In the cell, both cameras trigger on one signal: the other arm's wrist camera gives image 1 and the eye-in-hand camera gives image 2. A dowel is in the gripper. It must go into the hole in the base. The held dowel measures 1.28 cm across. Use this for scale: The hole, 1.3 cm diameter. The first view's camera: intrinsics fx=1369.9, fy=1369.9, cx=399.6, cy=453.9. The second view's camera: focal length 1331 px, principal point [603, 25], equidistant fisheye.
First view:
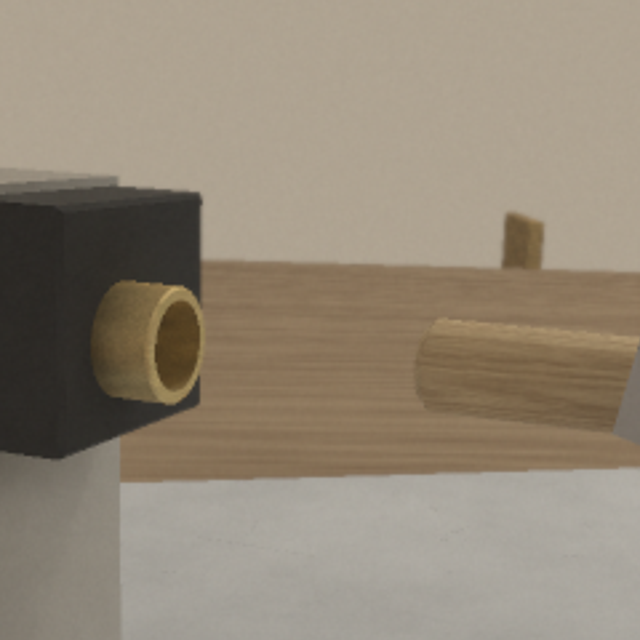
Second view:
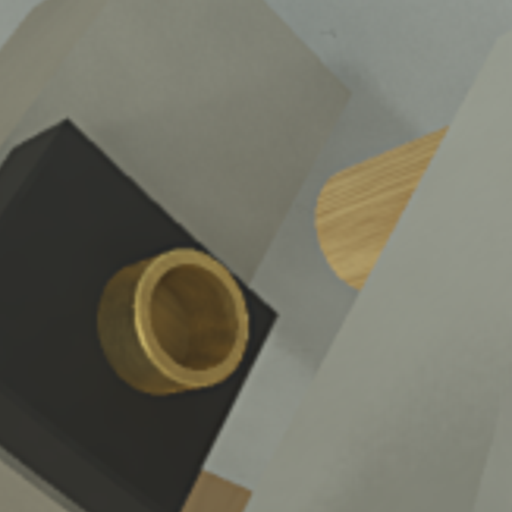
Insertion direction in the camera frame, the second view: [-0.77, 0.31, 0.55]
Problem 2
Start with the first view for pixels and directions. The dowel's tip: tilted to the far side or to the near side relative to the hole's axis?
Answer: Near side
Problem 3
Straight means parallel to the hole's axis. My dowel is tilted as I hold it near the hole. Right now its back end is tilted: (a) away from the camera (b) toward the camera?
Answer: a
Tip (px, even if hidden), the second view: [357, 234]
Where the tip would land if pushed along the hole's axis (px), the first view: [195, 338]
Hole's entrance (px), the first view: [178, 345]
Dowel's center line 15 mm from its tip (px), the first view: [532, 376]
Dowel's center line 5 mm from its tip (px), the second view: [389, 222]
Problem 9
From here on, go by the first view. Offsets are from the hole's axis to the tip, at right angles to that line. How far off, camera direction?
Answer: 4.8 mm too far from the camera.
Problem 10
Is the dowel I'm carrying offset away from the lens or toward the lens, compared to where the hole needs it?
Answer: It's offset away from the lens.
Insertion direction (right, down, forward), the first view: [-0.94, -0.13, 0.32]
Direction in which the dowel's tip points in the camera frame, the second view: [-0.75, 0.33, 0.57]
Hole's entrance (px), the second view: [194, 317]
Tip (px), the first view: [425, 364]
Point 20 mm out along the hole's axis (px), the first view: [307, 361]
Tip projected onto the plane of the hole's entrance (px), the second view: [164, 293]
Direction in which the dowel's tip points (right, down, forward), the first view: [-0.95, -0.12, 0.29]
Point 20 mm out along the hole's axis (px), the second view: [297, 288]
